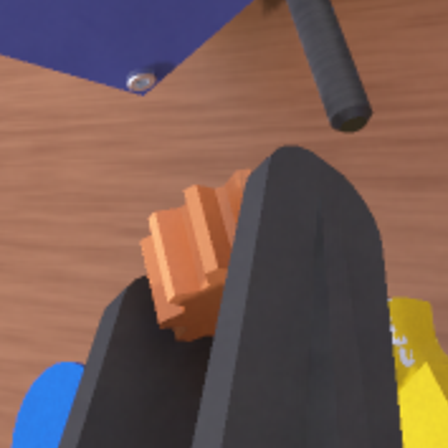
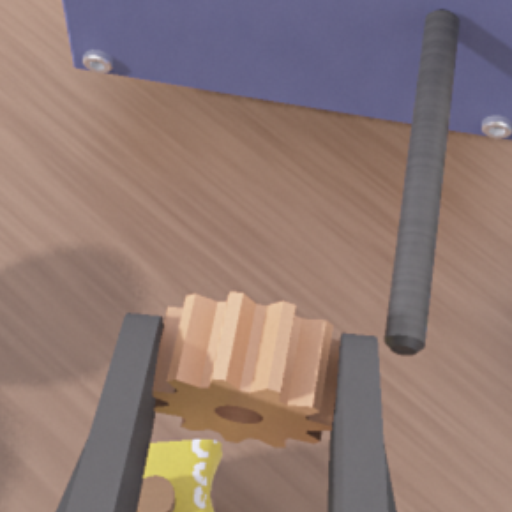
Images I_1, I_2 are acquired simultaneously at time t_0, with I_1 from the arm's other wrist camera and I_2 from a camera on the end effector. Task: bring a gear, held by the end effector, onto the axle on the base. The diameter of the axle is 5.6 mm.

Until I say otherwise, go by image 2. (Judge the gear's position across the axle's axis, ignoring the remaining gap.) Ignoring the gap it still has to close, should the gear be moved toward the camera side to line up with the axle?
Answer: No
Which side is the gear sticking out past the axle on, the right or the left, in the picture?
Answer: left
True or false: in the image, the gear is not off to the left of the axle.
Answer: False
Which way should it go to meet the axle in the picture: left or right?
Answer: Right
